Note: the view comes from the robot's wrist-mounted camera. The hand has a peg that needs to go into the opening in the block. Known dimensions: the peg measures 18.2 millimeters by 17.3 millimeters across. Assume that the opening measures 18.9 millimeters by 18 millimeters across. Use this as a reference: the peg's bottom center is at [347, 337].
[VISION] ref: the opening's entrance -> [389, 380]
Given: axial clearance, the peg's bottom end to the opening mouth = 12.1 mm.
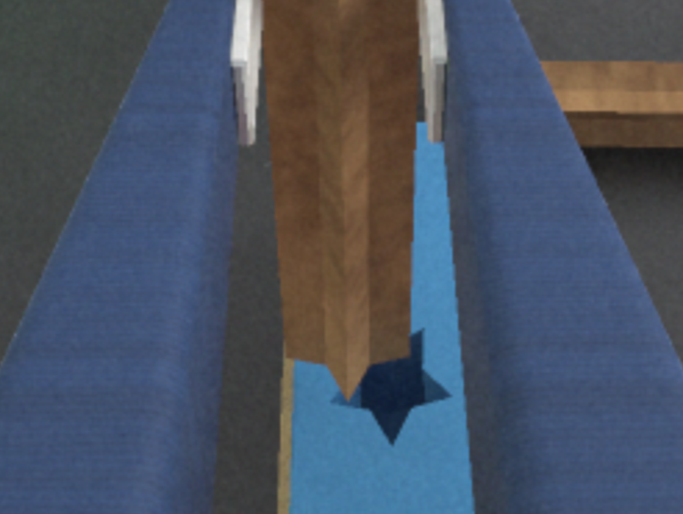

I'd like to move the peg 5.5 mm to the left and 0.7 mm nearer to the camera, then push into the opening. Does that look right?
No. That move goes the wrong way. Tilt the peg's top 4° to the left, pivoting on its bottom. Shift the peg 5.5 mm to the right and 0.7 mm nearer to the camera. Then push it straight in.
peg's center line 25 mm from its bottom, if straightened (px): [332, 236]
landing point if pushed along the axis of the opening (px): [353, 381]
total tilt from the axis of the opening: 4°
